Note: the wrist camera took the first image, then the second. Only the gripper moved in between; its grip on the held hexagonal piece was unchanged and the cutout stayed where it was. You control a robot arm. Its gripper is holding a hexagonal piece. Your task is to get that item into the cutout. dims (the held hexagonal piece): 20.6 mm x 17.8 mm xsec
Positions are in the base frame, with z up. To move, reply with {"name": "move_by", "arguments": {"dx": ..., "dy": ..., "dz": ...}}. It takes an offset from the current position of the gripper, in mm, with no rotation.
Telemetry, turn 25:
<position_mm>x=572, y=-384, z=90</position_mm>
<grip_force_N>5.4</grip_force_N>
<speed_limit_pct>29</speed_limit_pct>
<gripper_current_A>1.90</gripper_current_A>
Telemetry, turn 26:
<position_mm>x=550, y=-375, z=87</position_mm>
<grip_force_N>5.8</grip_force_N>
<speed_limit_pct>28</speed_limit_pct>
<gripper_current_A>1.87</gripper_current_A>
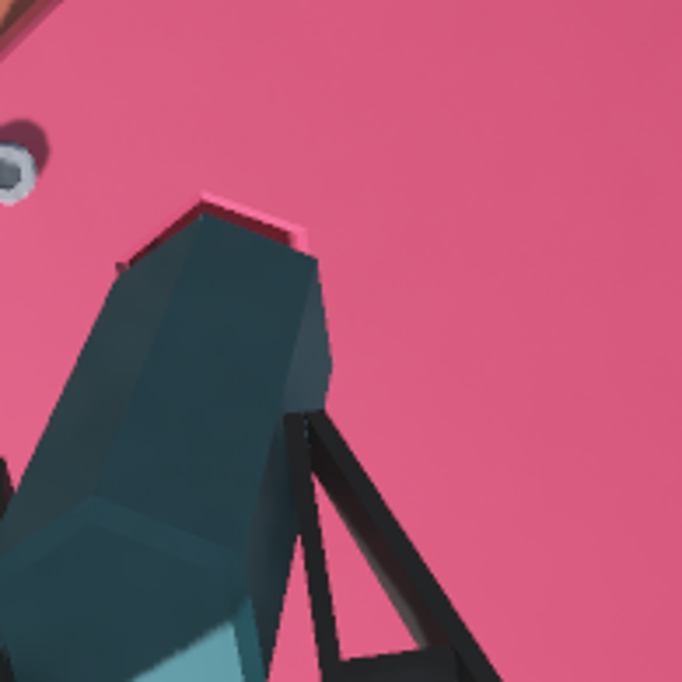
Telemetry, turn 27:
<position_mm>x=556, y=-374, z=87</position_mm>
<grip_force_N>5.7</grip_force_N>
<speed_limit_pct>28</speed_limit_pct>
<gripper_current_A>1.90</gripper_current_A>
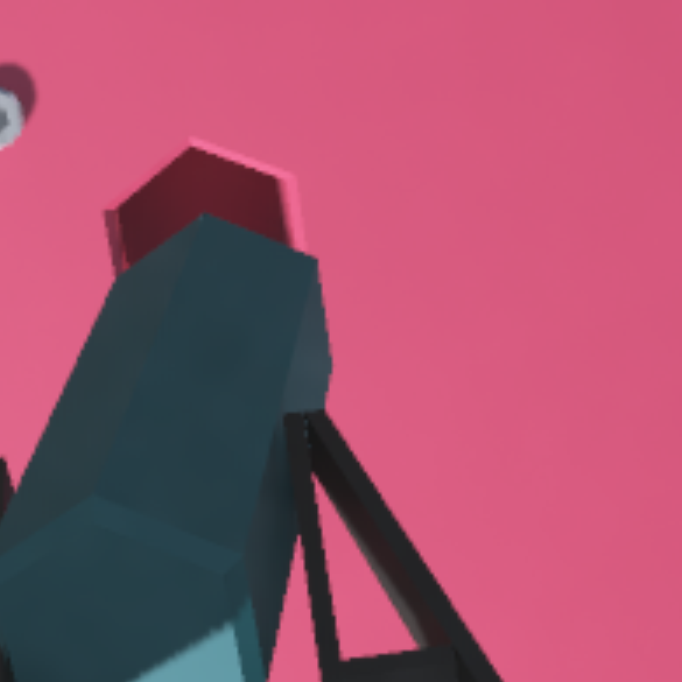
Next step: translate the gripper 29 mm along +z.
{"name": "move_by", "arguments": {"dx": 0, "dy": 0, "dz": 29}}
